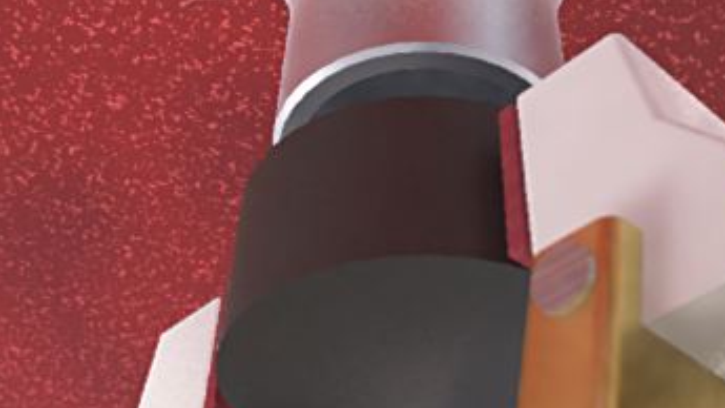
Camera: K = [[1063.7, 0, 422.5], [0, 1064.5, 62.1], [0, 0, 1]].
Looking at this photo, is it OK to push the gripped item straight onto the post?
Not yet. Move the gripped item 1.6 mm closer to the camera. Then slide it straight on.
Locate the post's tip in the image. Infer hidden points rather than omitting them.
(423, 158)
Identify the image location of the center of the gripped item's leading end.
(424, 222)
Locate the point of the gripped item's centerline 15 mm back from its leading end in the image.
(424, 369)
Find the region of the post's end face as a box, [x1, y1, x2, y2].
[278, 51, 568, 247]
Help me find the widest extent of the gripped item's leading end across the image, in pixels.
365 px
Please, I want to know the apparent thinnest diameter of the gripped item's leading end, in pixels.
231 px
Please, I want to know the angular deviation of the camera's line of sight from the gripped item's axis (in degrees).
51°
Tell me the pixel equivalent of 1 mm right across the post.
10.6
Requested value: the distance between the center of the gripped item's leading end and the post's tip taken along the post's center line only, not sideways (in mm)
6.4 mm
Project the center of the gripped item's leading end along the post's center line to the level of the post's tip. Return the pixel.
(424, 170)
